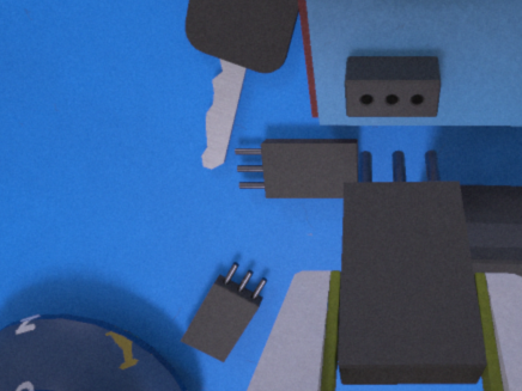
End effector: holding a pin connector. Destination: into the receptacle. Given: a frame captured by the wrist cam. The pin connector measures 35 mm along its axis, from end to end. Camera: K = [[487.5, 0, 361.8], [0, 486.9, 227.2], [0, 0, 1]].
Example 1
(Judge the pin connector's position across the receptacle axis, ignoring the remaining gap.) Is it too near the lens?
Yes
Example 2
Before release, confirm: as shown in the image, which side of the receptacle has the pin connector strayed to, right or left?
Right
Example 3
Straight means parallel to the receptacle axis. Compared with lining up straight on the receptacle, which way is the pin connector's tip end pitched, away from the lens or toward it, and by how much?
Toward the lens, 3.7°
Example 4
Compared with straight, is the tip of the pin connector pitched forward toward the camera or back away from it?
The tip is pitched forward toward the camera.
